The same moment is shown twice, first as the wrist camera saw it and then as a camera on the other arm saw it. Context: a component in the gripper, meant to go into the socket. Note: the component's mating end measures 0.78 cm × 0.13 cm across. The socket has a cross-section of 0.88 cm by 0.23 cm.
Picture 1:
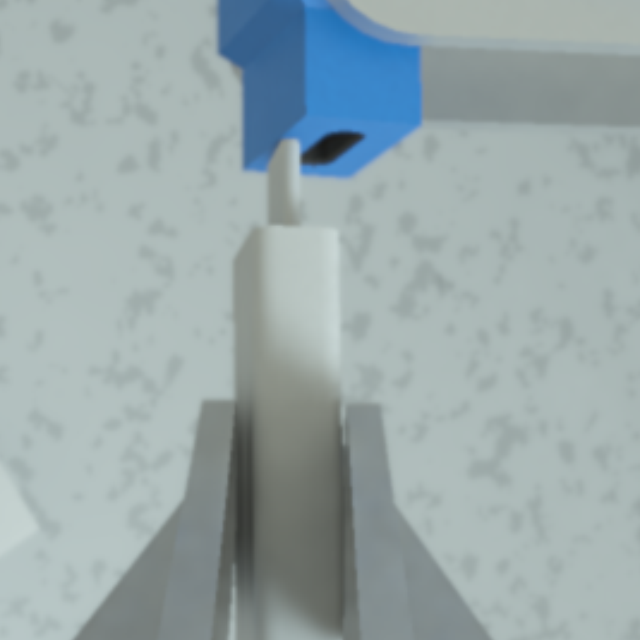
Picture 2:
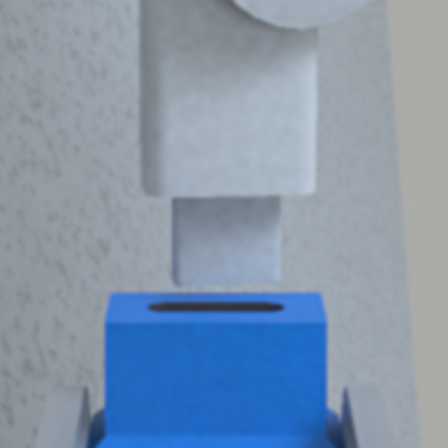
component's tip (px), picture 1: (282, 153)
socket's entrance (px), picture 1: (328, 148)
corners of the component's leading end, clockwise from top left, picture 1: (282, 138), (300, 138), (283, 167), (266, 167)
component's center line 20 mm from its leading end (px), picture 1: (286, 431)
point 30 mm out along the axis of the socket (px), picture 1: (335, 568)
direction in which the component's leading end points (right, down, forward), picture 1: [-0.01, -0.97, 0.25]
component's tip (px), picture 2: (226, 283)
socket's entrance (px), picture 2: (215, 307)
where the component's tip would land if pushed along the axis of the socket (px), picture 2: (226, 294)
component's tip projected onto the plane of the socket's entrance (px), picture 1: (282, 142)
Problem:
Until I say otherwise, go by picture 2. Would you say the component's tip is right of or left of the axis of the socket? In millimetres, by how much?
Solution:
1 mm right
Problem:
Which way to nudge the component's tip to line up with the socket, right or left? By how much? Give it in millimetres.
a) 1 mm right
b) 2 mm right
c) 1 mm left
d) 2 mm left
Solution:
c
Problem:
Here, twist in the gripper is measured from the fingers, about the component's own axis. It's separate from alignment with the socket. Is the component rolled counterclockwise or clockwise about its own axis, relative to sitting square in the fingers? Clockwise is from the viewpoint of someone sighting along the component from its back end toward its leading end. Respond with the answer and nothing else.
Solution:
clockwise
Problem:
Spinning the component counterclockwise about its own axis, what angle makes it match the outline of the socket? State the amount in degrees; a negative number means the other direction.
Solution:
-9
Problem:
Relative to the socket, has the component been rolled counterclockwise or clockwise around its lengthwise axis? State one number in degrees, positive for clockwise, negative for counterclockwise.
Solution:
-9
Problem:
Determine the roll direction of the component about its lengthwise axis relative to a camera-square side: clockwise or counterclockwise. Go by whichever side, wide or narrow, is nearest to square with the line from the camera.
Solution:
counterclockwise
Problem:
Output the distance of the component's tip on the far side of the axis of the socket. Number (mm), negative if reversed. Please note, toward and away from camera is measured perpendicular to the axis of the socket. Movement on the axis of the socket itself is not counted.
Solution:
4
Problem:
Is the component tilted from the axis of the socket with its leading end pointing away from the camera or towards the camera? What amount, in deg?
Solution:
0°
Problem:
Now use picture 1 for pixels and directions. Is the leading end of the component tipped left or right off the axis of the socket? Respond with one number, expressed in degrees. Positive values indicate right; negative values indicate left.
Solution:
0
